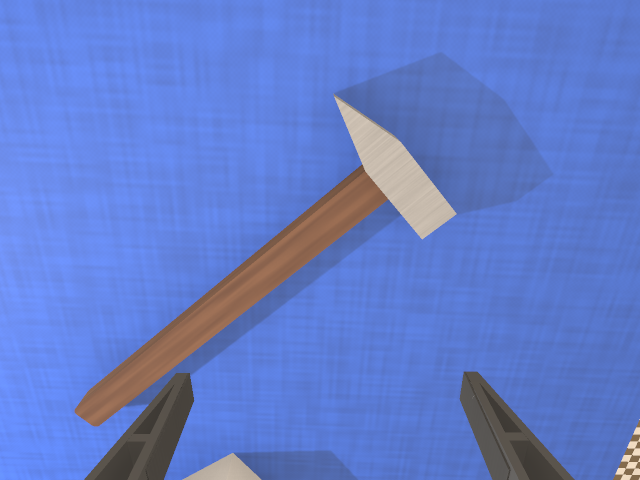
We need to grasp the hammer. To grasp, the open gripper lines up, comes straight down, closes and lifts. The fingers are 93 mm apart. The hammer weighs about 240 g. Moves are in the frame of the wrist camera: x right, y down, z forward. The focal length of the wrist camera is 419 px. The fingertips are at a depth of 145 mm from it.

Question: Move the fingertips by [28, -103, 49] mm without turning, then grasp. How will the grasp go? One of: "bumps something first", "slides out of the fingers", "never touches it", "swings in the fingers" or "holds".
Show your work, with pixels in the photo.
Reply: Open fingertips: [285, 127] and [486, 125]
Their height above the table: 11 mm
Way in: clear.
The fingers overlap it by 10 mm from their tips.
Width at the pads: 25 mm
Once gripped, the pads press on it about 15° from head-on.
Weight: about 240 g
Center of mass: [363, 197], 34 mm horizontally from the middle of where it's gripped
The pads can hold that.
Answer: holds

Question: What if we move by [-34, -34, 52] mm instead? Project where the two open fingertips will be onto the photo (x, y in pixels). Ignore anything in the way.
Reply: [154, 275] and [351, 274]

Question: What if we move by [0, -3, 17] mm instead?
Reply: [205, 363] and [446, 362]

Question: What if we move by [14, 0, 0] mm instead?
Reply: [233, 386] and [503, 385]
